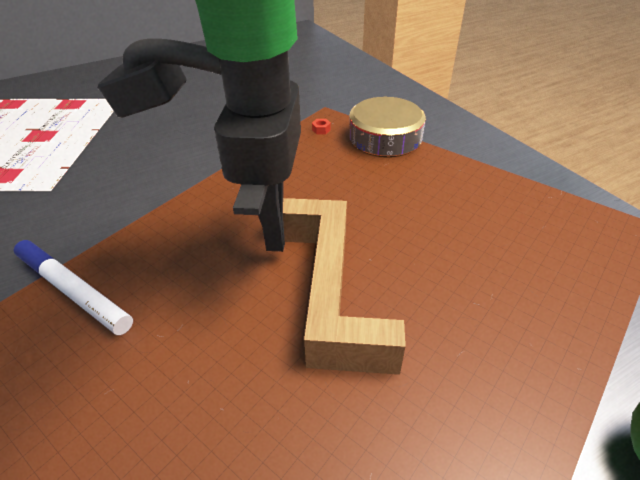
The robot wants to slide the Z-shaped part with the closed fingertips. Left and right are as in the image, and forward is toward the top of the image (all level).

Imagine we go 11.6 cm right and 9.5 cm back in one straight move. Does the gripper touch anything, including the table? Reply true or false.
true
